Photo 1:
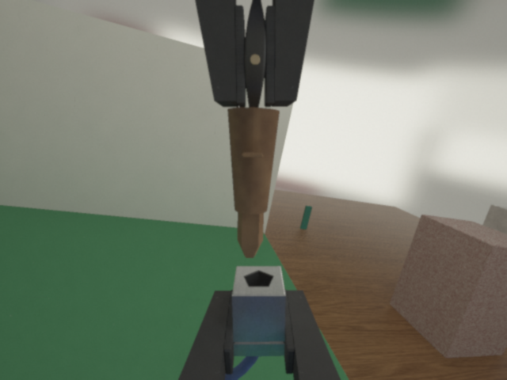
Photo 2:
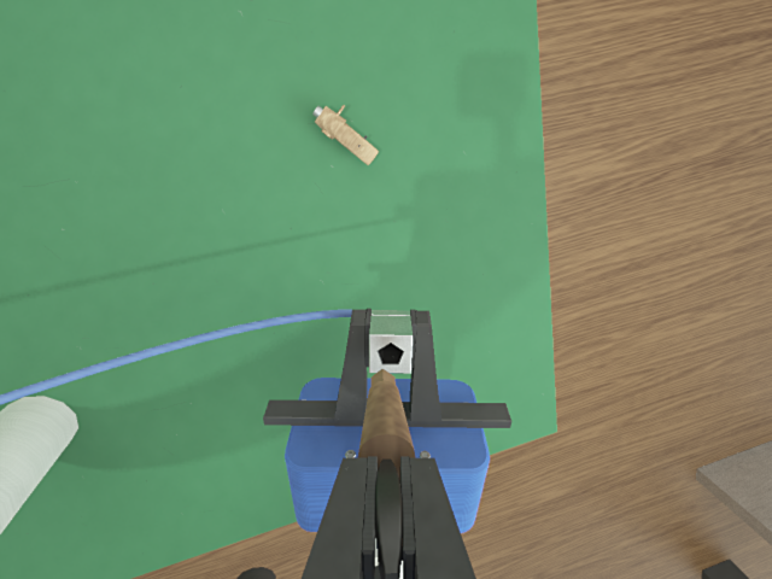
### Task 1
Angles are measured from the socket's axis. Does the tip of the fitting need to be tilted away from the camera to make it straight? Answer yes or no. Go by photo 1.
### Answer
yes

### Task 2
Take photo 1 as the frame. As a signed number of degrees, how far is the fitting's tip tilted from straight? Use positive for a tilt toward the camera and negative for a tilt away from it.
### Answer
+2°

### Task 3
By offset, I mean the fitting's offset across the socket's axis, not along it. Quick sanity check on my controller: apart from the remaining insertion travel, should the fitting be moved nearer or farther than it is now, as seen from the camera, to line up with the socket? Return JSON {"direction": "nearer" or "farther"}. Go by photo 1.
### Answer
{"direction": "farther"}

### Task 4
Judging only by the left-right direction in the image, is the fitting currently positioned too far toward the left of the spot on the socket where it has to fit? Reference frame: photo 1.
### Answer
Yes

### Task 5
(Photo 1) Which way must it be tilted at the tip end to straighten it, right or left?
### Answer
right

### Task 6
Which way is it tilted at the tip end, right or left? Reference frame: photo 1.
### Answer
left
